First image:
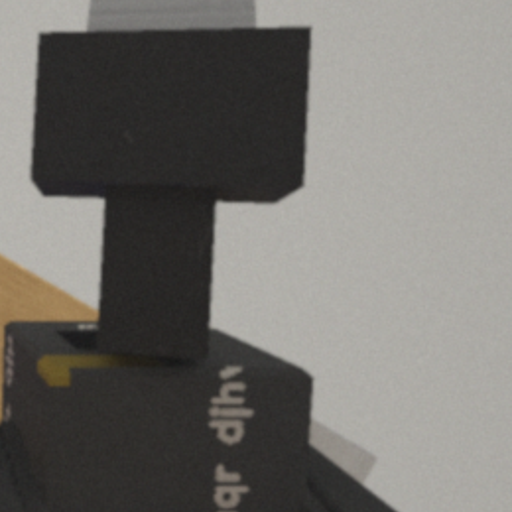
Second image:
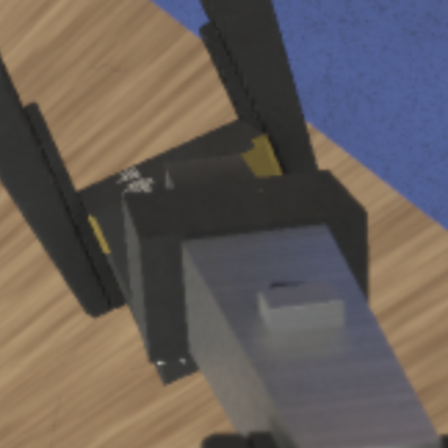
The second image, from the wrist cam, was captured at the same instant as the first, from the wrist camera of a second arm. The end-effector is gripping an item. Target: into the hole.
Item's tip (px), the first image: (149, 352)
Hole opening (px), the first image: (111, 339)
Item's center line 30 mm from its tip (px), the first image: (163, 89)
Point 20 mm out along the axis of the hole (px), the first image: (117, 182)
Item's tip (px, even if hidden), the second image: (203, 194)
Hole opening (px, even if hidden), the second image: (236, 261)
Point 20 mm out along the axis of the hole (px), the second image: (269, 298)
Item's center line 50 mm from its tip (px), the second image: (289, 347)
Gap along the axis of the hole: 1.0 mm
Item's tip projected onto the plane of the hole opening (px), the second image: (201, 193)
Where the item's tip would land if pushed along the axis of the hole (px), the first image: (148, 361)
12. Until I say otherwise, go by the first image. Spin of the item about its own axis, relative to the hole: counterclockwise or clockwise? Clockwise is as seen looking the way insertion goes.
Clockwise
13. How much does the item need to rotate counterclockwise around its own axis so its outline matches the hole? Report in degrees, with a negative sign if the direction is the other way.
+17
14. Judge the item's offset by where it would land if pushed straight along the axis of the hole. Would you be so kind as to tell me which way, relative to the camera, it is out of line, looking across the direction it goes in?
Toward the camera
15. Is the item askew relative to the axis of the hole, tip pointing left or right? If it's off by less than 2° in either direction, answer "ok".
ok
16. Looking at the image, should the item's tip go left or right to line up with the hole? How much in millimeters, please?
Left, 4.4 mm
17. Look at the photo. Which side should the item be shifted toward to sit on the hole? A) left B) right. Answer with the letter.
A
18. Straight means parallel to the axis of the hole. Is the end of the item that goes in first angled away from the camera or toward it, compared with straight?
toward
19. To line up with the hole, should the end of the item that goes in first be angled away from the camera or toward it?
away
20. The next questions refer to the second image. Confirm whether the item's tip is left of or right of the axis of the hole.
Left
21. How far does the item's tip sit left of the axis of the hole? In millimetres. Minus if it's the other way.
+5.6
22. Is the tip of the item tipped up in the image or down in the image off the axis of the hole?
Up
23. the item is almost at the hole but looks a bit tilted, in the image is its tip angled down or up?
its tip is angled up.
